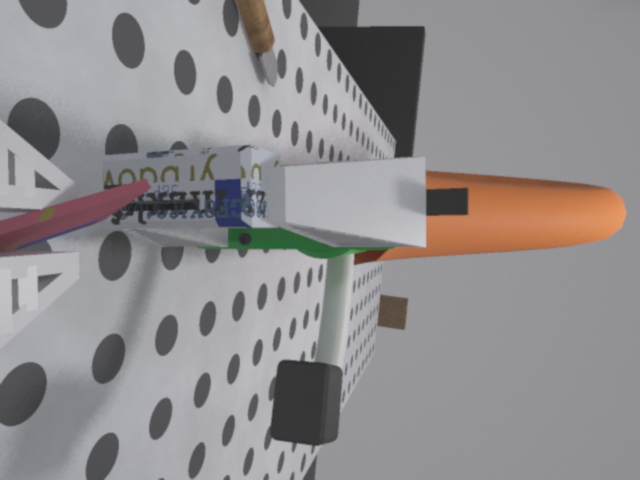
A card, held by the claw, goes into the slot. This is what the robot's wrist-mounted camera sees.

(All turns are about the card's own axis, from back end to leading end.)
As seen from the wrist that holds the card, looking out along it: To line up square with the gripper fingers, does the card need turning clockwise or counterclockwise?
Clockwise
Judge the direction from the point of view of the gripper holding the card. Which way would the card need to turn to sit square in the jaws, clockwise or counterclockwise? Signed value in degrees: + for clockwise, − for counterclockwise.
16
